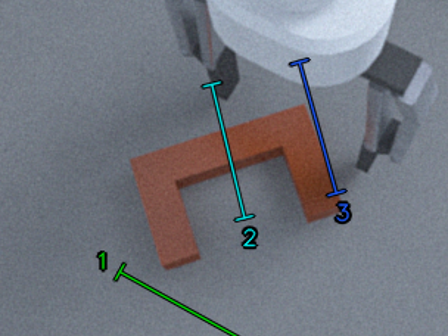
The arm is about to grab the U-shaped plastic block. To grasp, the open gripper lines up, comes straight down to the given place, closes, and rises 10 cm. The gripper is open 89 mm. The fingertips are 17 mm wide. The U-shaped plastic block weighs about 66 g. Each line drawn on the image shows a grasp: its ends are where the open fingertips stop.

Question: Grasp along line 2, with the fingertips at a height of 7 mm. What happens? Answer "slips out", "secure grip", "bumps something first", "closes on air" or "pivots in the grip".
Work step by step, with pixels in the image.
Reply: Open fingertips: (211, 84) and (244, 217)
Way in: clear.
The fingers overlap it by 10 mm from their tips.
Width at the pads: 22 mm
Once gripped, the pads press on it head-on.
Weight: about 66 g
Center of mass: (232, 174), 16 mm horizontally from the middle of where it's gripped
The pads can hold that.
Answer: secure grip
